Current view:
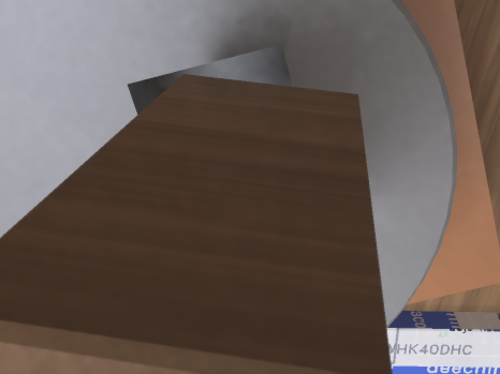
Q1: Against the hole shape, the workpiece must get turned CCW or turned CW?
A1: CCW

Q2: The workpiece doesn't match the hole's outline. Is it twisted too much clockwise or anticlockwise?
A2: clockwise

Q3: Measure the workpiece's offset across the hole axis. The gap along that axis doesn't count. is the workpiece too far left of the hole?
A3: no

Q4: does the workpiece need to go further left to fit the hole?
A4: yes

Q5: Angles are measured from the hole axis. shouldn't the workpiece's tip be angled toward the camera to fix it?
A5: yes

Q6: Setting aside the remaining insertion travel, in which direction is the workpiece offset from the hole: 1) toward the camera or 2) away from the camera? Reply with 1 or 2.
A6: 1

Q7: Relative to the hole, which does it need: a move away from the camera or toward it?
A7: away

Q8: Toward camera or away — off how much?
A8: 1.6 mm toward the camera.

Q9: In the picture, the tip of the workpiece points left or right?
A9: right

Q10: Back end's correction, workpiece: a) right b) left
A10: a

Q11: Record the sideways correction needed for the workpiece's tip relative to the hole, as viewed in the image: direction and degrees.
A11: Left, 8°
